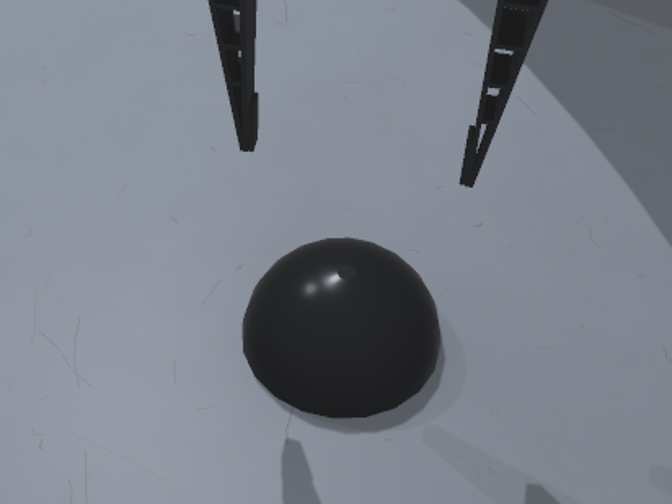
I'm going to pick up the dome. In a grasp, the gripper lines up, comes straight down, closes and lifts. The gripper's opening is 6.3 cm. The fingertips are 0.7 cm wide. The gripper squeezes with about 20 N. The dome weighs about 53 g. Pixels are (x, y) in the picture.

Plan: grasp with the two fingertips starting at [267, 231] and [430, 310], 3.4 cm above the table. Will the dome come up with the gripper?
No
